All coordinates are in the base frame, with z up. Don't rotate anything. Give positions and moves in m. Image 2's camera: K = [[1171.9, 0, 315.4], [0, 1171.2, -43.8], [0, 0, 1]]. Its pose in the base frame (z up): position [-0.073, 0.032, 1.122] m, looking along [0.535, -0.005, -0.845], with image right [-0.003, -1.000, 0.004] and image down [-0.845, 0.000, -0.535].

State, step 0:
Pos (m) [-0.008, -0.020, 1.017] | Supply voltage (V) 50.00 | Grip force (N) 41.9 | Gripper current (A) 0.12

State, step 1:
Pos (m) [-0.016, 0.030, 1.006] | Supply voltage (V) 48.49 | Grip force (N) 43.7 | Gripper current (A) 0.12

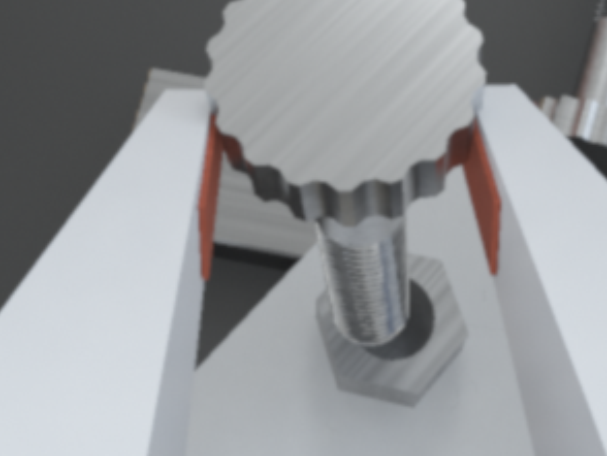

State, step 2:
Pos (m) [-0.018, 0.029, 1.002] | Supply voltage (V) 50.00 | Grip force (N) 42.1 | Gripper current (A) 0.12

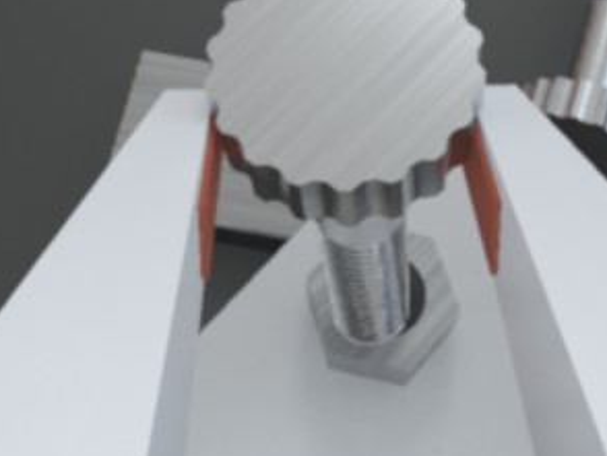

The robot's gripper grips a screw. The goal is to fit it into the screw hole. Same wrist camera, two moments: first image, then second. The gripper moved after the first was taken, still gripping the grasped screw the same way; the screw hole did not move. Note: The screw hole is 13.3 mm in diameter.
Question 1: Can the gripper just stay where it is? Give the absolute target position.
[-0.018, 0.029, 1.002]

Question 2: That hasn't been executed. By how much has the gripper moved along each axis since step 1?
[-0.002, -0.001, -0.004]
